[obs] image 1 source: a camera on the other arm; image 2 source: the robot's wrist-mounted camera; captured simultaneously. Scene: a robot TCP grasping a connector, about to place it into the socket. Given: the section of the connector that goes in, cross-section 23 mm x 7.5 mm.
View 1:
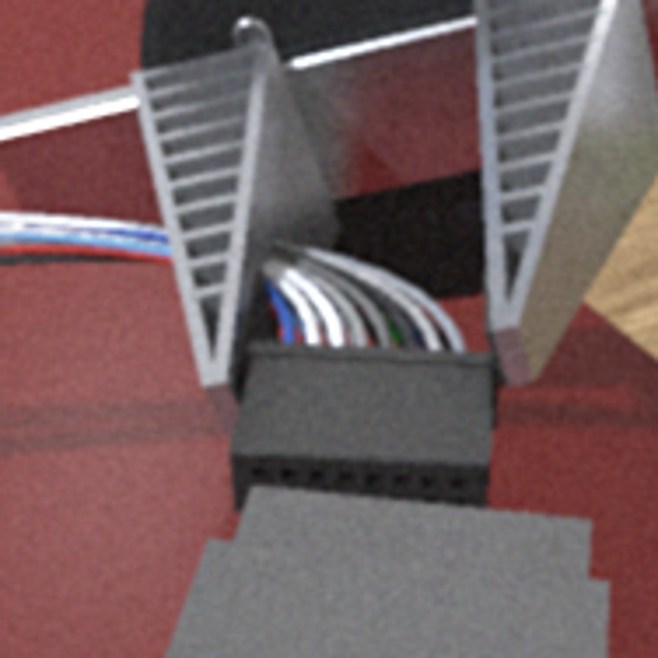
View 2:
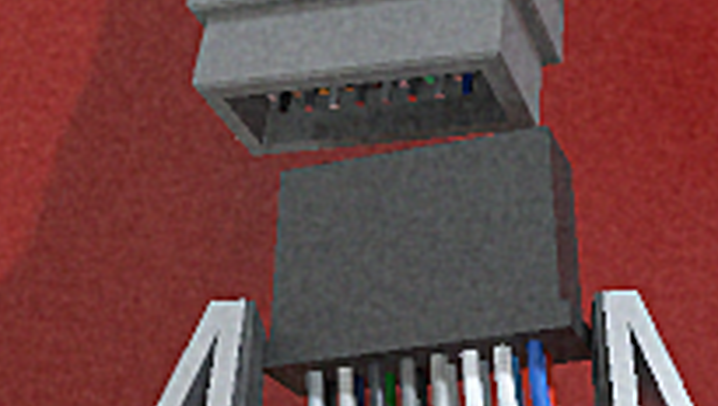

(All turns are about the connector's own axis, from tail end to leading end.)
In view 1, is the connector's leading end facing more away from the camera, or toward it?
toward
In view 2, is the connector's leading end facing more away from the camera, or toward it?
away
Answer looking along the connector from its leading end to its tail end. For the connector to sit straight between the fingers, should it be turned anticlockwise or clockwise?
anticlockwise
